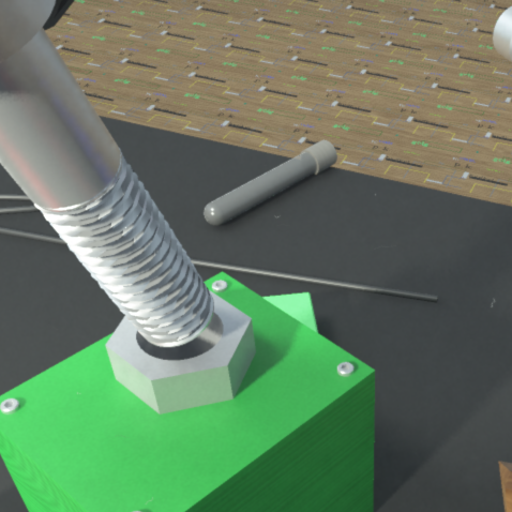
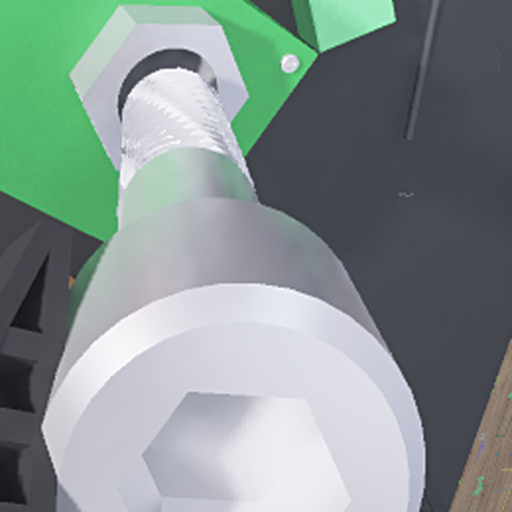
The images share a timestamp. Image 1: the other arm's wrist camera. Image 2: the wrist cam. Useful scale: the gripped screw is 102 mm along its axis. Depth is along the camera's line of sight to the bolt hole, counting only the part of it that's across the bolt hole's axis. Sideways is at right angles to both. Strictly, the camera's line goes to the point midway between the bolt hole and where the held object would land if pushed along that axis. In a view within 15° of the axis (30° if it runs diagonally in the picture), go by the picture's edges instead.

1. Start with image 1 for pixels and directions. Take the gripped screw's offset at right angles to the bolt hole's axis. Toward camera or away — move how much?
2 mm away from the camera.
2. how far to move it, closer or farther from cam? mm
farther, 2 mm
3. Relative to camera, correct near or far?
Far
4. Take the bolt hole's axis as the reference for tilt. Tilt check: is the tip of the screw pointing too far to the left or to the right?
right
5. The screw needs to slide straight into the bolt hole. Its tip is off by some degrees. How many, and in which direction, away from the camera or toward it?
11.1 degrees, away from the camera.
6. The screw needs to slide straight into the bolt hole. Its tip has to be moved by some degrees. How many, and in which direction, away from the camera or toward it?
11.1 degrees, toward the camera.
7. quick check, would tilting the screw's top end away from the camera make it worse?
no
